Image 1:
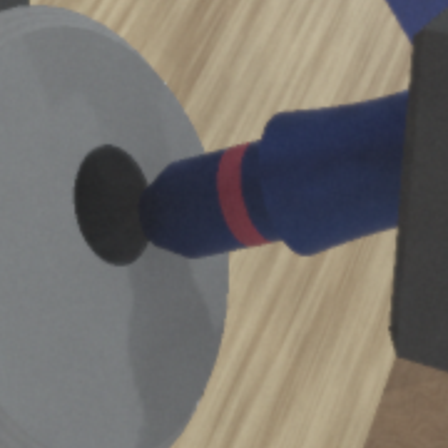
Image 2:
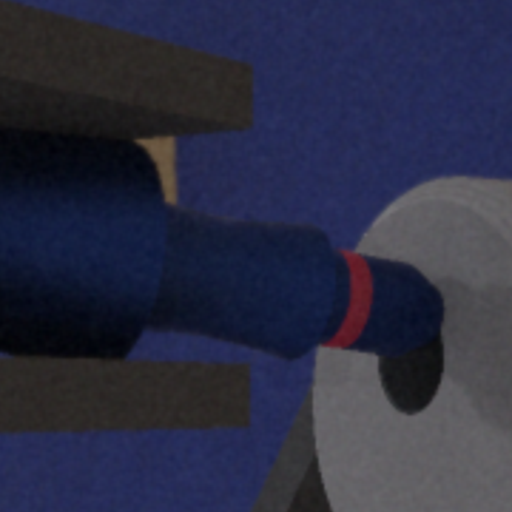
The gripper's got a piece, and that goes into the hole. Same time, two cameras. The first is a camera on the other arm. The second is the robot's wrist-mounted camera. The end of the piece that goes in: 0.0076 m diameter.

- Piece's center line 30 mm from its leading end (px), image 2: (90, 255)
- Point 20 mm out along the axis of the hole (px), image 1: (340, 163)
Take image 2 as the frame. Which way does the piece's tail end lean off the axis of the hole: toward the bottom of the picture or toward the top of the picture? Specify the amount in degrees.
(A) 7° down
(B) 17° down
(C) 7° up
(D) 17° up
C
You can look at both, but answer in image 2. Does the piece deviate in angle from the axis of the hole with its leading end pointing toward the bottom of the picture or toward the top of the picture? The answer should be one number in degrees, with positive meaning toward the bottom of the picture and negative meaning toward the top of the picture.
+7
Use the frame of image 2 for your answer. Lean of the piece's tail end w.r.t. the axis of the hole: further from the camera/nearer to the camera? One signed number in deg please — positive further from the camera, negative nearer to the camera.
+1
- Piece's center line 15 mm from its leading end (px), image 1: (329, 176)
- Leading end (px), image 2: (426, 315)
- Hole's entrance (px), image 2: (410, 358)
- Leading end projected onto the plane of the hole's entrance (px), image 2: (430, 315)
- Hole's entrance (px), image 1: (114, 205)
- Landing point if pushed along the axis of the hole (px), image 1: (151, 217)
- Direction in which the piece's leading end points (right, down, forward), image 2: [0.85, 0.11, 0.51]
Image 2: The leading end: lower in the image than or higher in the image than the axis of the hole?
Higher
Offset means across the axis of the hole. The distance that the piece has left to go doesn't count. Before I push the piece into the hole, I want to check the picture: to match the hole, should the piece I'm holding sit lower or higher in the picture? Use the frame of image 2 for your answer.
lower
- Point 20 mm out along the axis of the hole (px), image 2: (196, 354)
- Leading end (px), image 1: (156, 217)
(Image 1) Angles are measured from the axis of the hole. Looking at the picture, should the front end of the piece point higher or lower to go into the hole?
higher
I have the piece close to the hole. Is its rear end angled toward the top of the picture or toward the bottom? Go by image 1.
Top
